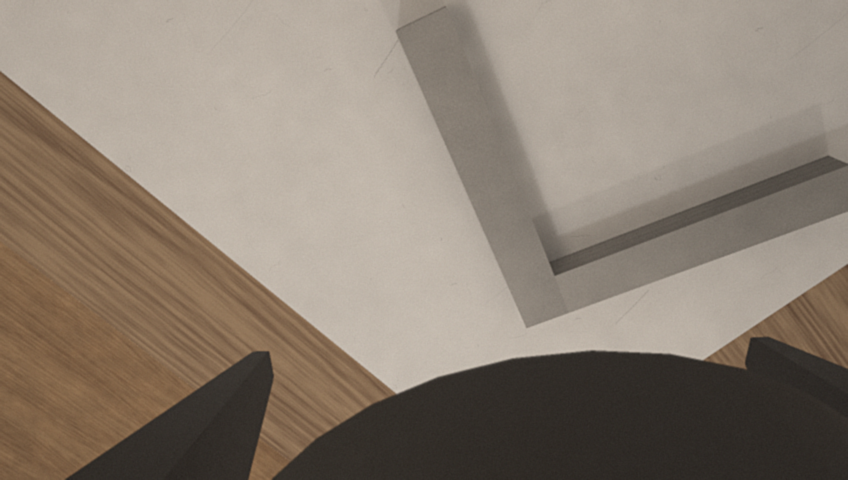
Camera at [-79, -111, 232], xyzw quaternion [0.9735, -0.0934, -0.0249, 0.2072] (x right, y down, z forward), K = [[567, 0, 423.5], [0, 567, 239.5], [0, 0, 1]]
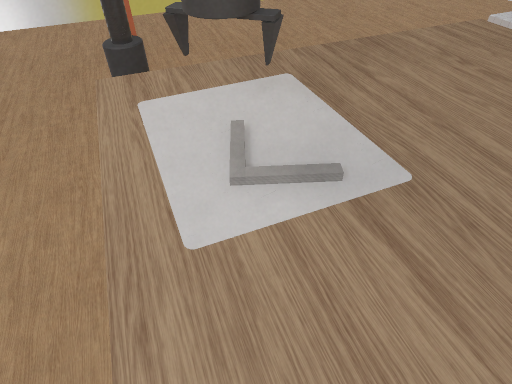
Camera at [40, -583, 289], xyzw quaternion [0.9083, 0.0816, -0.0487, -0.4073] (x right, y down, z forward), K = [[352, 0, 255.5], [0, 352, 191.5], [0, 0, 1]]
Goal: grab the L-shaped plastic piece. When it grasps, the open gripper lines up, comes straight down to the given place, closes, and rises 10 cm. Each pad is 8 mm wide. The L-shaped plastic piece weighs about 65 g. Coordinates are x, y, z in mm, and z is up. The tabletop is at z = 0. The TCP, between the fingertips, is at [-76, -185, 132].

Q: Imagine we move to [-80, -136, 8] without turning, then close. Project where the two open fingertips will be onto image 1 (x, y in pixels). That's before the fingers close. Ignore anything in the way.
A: [306, 63] and [572, 52]

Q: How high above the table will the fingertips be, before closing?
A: 8 mm

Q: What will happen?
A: It swings in the fingers, since they grip too far from its center of mass.
